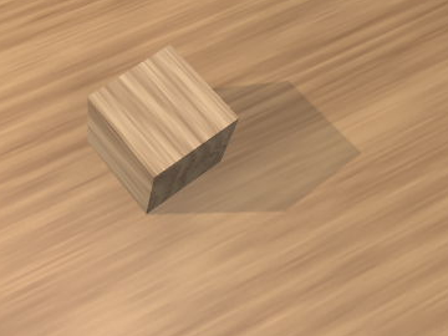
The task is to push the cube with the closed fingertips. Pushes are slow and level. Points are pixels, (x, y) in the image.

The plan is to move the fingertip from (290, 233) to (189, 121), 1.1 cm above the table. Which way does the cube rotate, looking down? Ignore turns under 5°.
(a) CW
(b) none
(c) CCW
c
